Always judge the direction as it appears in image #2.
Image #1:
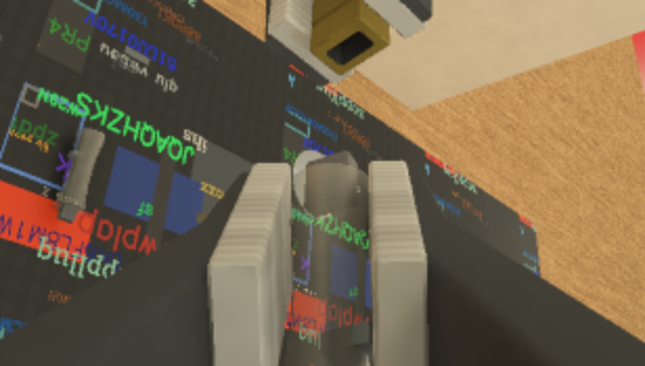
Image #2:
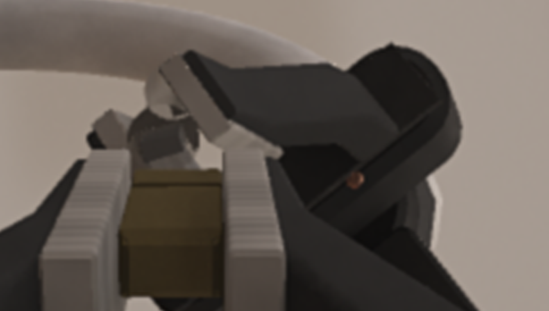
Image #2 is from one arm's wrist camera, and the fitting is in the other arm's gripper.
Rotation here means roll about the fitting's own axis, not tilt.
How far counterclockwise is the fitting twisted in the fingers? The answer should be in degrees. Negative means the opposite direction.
-23
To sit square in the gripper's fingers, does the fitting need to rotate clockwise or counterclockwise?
Counterclockwise
